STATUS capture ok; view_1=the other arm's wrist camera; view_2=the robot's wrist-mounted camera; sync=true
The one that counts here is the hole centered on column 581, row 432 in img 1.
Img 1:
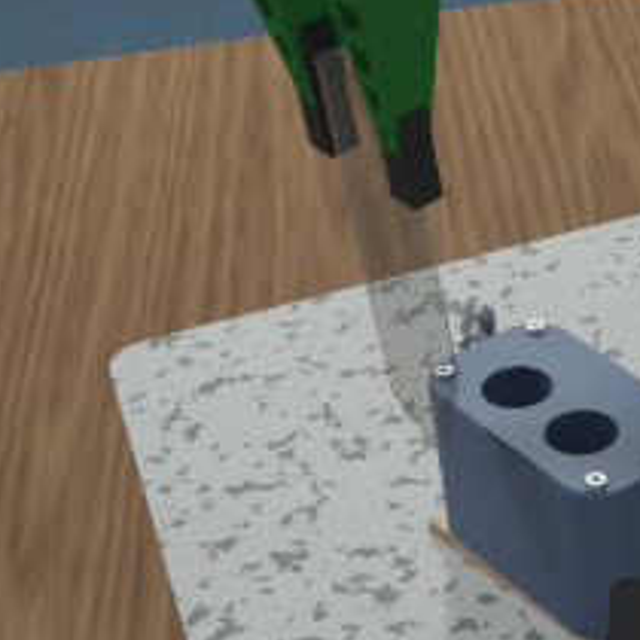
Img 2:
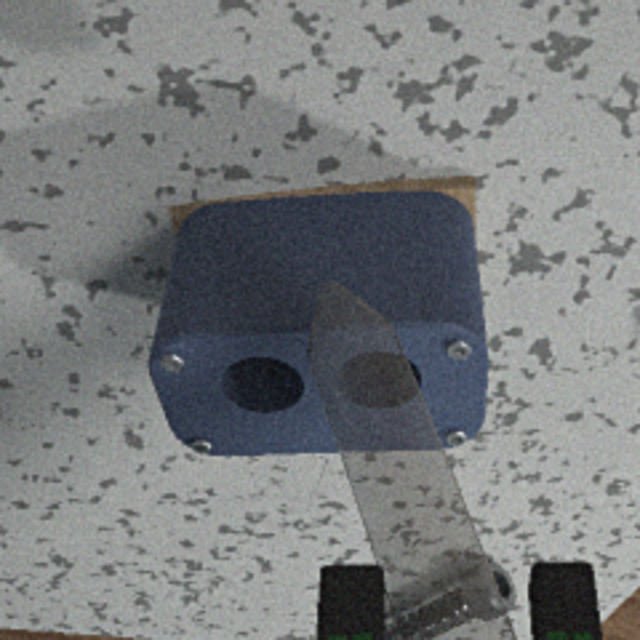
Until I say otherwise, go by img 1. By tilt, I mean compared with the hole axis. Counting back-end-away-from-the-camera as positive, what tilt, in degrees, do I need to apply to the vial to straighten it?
-17 degrees

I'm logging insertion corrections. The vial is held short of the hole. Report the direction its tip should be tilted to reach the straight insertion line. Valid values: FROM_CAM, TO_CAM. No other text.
FROM_CAM

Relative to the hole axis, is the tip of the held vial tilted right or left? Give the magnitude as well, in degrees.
5° right

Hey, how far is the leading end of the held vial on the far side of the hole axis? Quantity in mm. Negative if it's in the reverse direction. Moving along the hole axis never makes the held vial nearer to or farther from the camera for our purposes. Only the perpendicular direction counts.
-2

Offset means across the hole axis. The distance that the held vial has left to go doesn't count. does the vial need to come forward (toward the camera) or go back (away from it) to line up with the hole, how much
back, 2 mm
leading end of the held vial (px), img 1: (437, 441)
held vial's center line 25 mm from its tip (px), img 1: (411, 318)
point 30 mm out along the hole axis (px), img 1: (572, 302)
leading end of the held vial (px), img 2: (329, 289)
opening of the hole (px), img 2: (262, 385)
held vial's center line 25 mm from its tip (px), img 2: (376, 410)
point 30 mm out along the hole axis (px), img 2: (247, 523)
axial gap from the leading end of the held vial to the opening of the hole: 2 mm
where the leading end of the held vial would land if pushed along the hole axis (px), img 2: (330, 279)
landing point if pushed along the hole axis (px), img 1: (438, 450)
